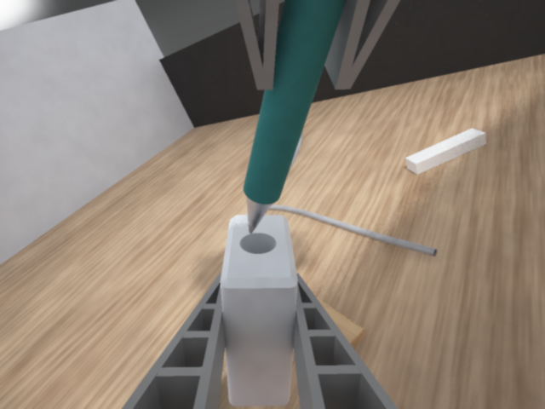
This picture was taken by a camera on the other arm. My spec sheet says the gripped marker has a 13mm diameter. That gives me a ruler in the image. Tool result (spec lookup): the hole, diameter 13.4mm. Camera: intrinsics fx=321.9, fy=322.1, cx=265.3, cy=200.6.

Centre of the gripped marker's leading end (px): (250, 232)
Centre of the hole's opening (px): (258, 242)
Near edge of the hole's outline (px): (258, 253)
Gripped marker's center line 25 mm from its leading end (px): (264, 183)
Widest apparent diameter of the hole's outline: 36 px
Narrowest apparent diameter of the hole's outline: 21 px
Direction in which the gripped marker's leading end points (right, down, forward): [-0.21, 0.71, 0.68]
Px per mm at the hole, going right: 2.7
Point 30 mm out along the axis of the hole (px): (257, 166)
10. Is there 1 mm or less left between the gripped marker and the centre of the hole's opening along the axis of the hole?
Yes
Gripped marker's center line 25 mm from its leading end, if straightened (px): (249, 171)
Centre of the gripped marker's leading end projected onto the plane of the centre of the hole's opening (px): (250, 232)
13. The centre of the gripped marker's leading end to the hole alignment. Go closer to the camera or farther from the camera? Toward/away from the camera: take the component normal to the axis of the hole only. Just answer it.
Closer
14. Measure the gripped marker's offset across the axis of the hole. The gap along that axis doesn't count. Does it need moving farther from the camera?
No.
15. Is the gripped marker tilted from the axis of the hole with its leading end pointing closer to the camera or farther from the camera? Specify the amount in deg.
17° farther
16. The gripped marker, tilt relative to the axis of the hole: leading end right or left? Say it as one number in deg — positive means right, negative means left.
-11
